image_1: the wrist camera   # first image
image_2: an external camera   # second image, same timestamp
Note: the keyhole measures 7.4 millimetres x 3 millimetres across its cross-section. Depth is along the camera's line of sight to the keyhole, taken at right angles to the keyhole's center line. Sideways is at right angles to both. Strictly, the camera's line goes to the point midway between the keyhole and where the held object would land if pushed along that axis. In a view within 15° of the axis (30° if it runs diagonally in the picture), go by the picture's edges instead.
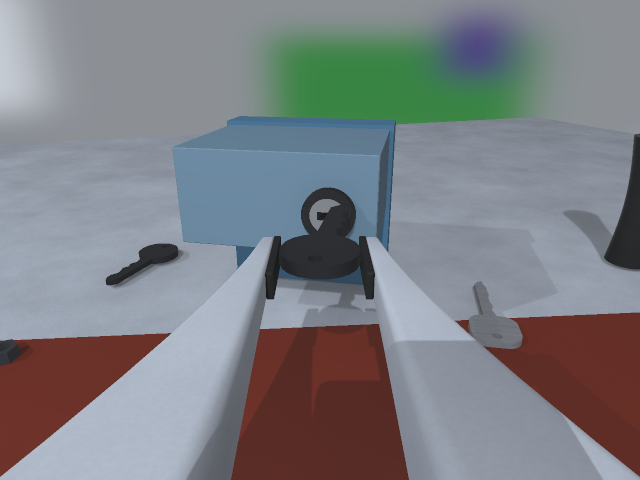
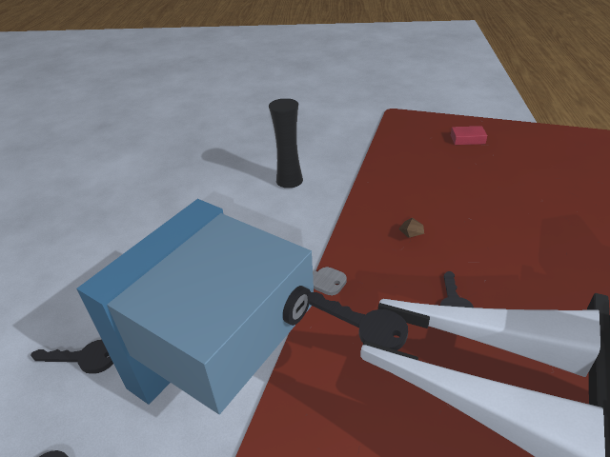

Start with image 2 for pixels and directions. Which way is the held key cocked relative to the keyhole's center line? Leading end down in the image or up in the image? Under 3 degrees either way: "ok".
ok

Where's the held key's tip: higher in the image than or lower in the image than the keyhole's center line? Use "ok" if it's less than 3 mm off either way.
higher

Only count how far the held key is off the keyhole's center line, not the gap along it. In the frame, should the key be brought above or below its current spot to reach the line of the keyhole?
Below
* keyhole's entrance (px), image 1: (327, 216)
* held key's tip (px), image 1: (342, 208)
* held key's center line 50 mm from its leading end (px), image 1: (312, 271)
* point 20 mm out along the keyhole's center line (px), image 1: (316, 237)
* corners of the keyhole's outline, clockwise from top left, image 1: (317, 211), (337, 213), (337, 221), (317, 220)
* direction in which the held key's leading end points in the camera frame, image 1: [0.19, -0.37, 0.91]
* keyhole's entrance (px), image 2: (300, 306)
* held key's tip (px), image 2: (308, 295)
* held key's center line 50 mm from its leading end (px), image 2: (404, 340)
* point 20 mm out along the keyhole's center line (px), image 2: (335, 324)
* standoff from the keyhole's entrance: 1.4 mm
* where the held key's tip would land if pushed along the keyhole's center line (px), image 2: (306, 294)
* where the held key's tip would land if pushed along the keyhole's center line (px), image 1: (343, 207)

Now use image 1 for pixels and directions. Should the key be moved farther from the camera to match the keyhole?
Yes

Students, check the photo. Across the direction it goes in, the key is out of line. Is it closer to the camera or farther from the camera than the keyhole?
Closer
